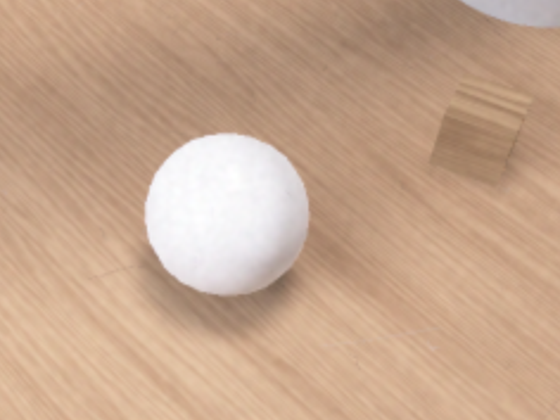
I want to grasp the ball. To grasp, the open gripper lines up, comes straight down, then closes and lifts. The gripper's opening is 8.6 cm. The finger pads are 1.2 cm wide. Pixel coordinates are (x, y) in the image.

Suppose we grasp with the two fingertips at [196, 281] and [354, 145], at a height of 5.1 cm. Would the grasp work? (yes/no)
no
